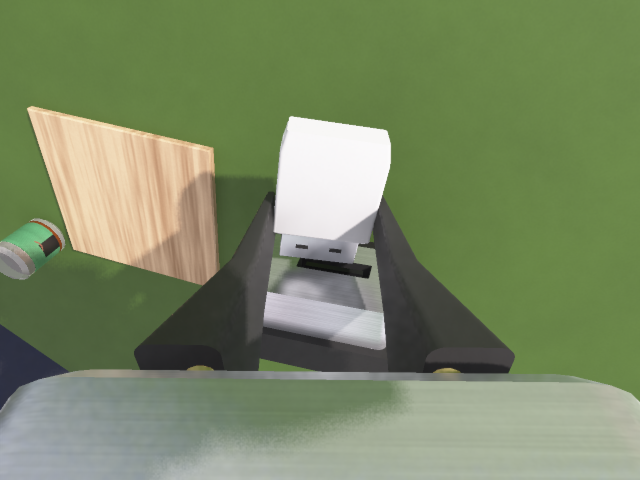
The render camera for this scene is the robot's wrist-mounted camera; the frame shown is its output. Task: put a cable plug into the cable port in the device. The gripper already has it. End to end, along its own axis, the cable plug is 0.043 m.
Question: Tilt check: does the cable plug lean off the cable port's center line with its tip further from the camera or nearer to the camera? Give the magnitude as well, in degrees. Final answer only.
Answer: further, 1.3°

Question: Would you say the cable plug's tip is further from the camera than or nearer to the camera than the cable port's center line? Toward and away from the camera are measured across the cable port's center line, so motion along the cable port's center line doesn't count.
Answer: further

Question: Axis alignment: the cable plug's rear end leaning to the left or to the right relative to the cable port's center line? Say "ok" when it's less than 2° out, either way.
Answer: right

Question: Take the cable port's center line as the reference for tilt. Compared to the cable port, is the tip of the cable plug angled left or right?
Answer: Left.

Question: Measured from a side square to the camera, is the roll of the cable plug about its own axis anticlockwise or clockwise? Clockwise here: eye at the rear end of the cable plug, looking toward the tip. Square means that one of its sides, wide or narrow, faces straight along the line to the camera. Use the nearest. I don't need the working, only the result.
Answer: anticlockwise

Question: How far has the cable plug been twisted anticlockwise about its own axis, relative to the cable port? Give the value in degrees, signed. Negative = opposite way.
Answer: 13.9

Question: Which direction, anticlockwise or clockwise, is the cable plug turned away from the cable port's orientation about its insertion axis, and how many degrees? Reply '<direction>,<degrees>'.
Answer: anticlockwise,13.9

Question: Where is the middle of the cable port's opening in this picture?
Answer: (334, 266)

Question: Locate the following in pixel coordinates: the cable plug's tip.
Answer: (316, 253)

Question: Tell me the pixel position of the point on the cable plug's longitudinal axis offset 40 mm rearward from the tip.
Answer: (337, 141)

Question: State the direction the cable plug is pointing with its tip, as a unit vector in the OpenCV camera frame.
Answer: [-0.14, 0.78, 0.61]

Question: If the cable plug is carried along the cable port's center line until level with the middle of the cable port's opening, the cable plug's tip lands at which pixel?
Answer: (316, 263)
